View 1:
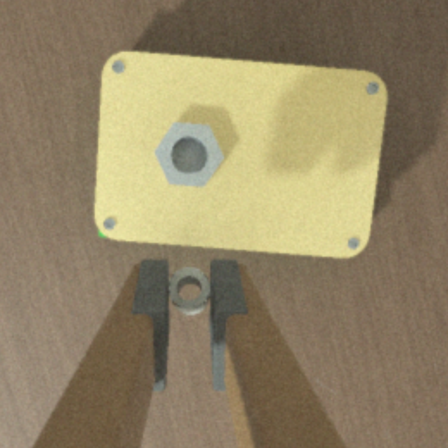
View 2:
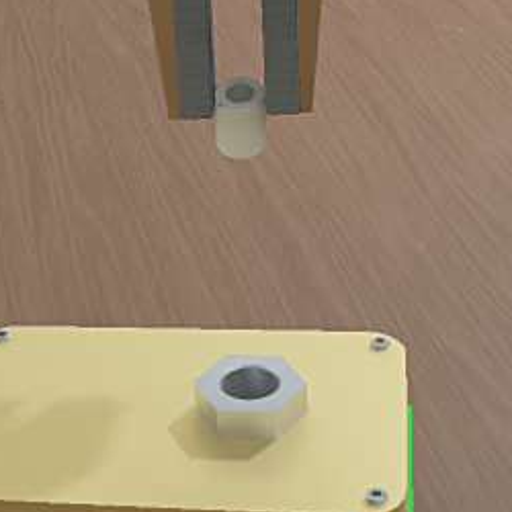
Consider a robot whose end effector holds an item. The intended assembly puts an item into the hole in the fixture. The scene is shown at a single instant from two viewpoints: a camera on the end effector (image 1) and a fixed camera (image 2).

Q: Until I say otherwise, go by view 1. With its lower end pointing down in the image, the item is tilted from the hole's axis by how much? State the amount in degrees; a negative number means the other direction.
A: 18
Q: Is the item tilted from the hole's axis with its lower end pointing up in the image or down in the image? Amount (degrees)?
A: 18 deg down
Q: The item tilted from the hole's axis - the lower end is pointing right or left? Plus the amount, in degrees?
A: 2 deg right
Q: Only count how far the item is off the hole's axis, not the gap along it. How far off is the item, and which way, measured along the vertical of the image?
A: 40.7 mm toward the bottom
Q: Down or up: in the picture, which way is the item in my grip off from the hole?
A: down
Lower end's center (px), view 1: (190,295)
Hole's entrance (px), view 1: (189,154)
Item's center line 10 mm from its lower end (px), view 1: (189,290)
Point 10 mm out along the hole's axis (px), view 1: (189,153)
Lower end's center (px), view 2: (241,141)
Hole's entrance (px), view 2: (249,382)
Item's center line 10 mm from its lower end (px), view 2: (240,107)
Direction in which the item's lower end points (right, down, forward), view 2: [0.13, 0.67, 0.73]
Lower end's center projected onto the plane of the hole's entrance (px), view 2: (248,281)
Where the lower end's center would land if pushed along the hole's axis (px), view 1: (190,274)
